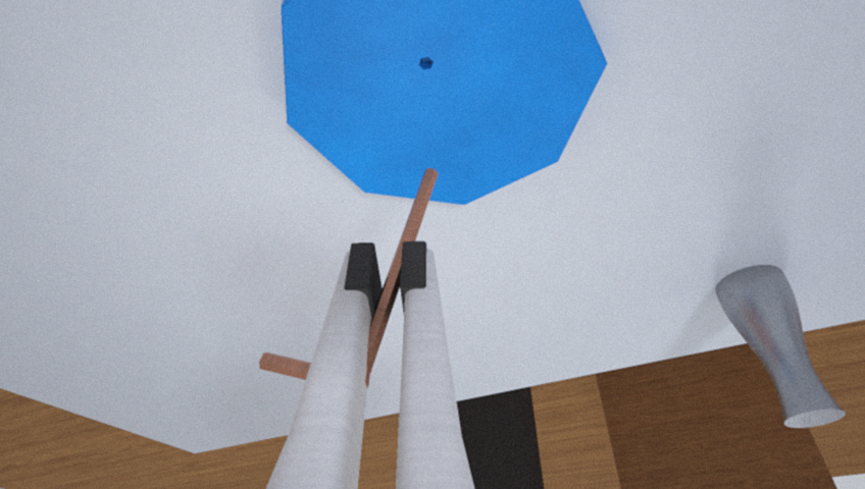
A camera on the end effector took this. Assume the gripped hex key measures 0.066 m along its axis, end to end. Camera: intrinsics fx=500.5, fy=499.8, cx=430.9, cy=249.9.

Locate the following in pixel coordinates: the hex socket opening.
(426,63)
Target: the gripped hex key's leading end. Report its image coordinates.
(431,172)
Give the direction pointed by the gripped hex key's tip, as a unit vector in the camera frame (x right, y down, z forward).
[0.25, -0.80, 0.55]
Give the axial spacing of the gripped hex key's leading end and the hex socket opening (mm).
45
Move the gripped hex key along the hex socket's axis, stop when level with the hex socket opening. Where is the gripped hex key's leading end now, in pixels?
(430,81)
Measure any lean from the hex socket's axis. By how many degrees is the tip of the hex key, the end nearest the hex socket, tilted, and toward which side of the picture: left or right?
15° to the right
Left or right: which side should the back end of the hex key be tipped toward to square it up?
Right
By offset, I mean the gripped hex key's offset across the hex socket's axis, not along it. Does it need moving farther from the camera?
No.
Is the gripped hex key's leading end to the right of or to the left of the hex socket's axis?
Right
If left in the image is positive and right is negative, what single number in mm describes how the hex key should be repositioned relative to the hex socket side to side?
+2 mm
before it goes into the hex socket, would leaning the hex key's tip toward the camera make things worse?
yes
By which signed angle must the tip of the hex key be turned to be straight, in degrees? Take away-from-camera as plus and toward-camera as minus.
+4°
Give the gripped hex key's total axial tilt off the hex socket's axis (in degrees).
15
